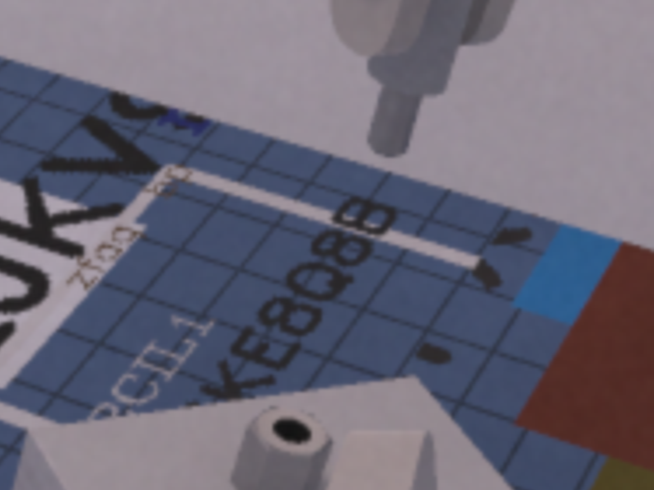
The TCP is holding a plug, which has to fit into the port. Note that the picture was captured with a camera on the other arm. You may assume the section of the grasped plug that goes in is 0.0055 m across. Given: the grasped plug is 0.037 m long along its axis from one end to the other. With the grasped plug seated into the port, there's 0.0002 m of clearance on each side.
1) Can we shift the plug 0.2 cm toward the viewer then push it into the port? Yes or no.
No. Tilt the plug's back end 3° to the right, pivoting on its leading end. Then make that move, and slide it straight in.

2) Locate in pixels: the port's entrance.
x=292, y=431

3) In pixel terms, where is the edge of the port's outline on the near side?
x=288, y=442

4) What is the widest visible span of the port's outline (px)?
41 px

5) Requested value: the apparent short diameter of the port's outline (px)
24 px

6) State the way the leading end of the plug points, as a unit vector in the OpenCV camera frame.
[-0.30, 0.82, 0.49]

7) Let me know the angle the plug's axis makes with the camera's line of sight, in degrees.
64°

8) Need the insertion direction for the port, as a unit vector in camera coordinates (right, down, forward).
[-0.34, 0.81, 0.48]

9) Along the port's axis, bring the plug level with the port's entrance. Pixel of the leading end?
x=293, y=421
